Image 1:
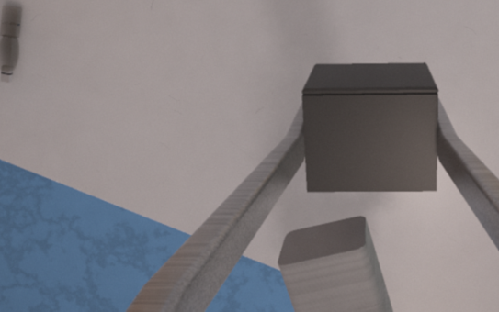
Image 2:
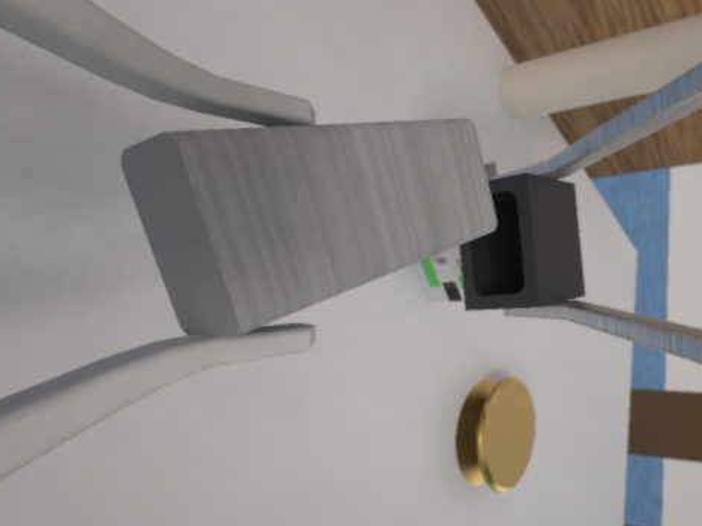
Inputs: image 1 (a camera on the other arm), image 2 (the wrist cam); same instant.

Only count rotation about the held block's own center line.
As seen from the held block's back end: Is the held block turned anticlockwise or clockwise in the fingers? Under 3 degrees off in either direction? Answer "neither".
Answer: Anticlockwise

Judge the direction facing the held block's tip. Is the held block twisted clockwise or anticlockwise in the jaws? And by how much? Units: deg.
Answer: Clockwise, 5 degrees

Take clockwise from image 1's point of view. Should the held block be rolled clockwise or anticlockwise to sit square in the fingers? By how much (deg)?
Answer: Anticlockwise, 5 degrees

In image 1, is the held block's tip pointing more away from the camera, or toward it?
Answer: Toward
